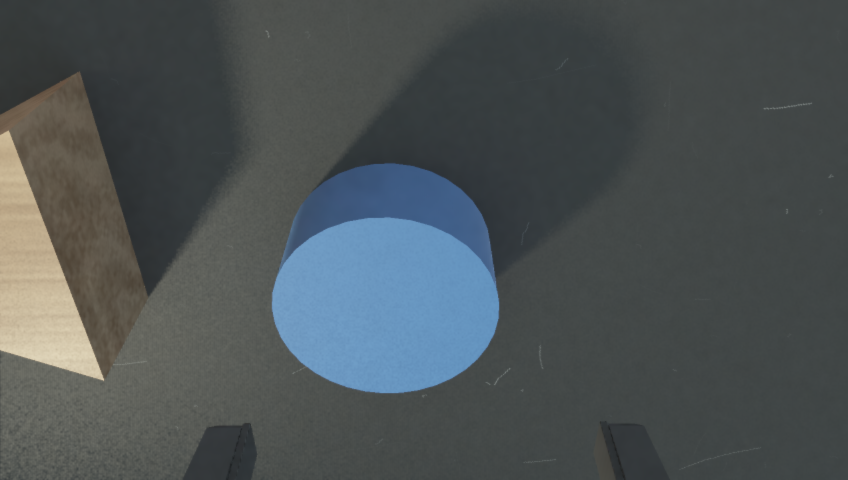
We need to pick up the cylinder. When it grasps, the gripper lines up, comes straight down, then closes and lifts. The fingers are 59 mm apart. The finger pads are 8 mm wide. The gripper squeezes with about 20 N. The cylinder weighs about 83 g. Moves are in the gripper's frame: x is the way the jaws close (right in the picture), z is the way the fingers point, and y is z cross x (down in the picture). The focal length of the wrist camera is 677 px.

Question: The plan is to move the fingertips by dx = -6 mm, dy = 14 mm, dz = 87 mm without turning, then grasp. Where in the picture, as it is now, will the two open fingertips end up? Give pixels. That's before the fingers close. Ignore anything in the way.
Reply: (300, 231) and (503, 230)

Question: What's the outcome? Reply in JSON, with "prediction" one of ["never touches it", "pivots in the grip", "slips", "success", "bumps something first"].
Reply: {"prediction": "bumps something first"}
